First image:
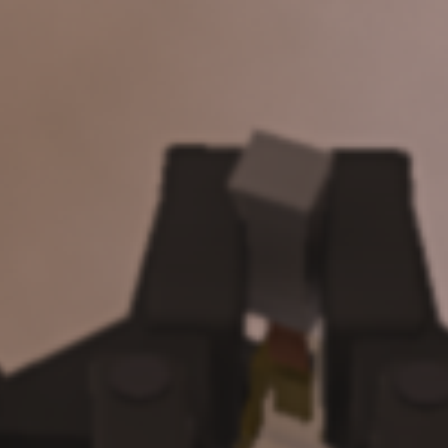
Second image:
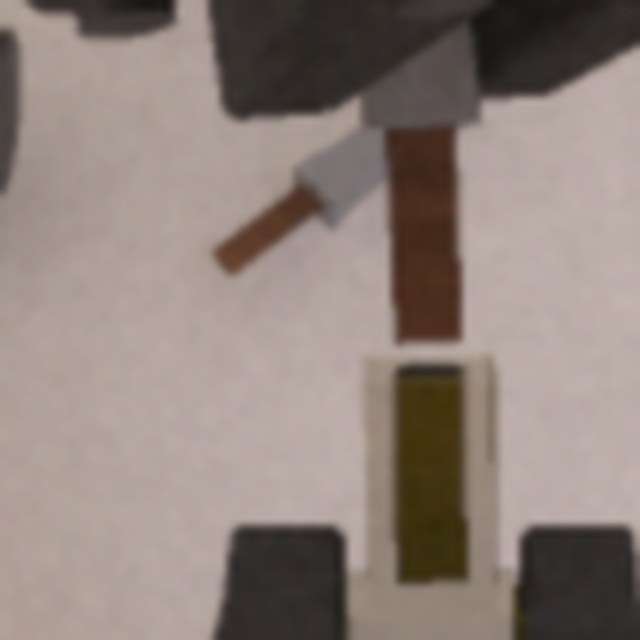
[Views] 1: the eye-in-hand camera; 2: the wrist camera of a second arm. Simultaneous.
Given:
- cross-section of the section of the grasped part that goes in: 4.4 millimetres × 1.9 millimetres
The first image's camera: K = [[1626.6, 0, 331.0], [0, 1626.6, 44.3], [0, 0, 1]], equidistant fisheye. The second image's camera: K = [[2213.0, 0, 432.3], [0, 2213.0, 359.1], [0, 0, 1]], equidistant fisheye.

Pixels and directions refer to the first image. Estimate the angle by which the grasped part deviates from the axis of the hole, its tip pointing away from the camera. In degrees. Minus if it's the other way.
1.1
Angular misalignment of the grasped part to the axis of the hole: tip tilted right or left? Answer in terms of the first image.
right
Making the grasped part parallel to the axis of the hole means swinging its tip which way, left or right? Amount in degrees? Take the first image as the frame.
1.9 deg left
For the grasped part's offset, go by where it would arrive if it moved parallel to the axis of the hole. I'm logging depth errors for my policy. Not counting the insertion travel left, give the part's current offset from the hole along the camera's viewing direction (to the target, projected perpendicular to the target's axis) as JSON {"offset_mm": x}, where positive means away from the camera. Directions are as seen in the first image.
{"offset_mm": -1.4}
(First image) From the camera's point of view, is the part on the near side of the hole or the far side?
The near side.
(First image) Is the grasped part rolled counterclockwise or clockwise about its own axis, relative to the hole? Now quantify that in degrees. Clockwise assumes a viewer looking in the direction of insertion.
Hard to tell from this view: somewhere between 21.0 deg clockwise and 7.0 deg counterclockwise. A closer look or another angle would help.
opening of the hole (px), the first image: (297, 355)
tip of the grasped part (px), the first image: (291, 358)
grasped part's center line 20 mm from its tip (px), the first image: (286, 269)
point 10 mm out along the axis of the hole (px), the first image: (298, 312)
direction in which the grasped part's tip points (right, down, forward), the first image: [0.00, 0.58, 0.81]
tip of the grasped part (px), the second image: (428, 340)
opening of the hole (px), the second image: (428, 368)
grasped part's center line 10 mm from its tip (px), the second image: (422, 183)
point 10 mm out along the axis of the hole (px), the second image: (427, 213)
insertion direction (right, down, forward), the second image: [0.01, 0.96, 0.27]
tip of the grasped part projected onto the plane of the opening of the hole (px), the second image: (428, 375)
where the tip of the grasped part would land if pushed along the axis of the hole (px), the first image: (291, 367)
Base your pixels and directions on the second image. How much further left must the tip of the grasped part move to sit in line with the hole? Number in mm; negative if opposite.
0.0
